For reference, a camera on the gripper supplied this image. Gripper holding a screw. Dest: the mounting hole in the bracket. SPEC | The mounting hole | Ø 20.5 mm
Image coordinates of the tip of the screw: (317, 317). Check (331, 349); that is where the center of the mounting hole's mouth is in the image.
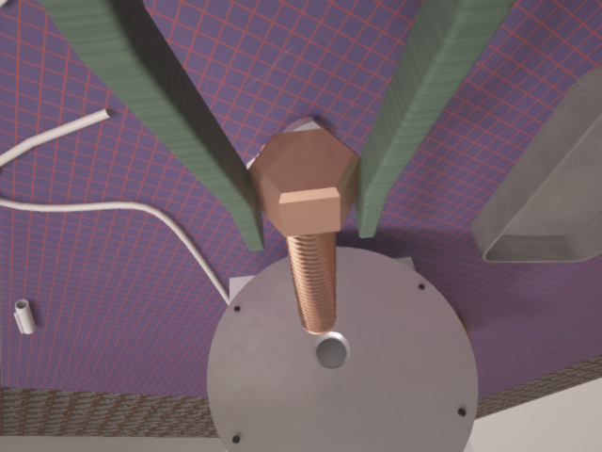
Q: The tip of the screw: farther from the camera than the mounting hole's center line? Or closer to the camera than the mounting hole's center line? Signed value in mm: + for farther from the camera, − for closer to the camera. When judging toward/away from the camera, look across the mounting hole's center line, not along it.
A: -4
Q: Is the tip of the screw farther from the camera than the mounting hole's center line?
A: no
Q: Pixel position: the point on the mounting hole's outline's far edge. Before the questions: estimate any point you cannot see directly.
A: (330, 334)
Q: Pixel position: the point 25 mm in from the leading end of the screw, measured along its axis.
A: (315, 295)
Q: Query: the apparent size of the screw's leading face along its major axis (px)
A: 34
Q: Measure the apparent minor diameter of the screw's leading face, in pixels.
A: 31
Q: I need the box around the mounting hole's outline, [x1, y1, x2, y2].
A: [315, 334, 347, 365]
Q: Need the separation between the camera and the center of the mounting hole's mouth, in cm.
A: 27.5 cm
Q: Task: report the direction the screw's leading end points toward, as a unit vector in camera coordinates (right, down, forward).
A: [0.07, 0.62, 0.78]
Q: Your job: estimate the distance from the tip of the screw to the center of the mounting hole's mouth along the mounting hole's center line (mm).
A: 58
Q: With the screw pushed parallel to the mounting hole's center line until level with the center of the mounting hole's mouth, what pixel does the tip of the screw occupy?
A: (321, 356)
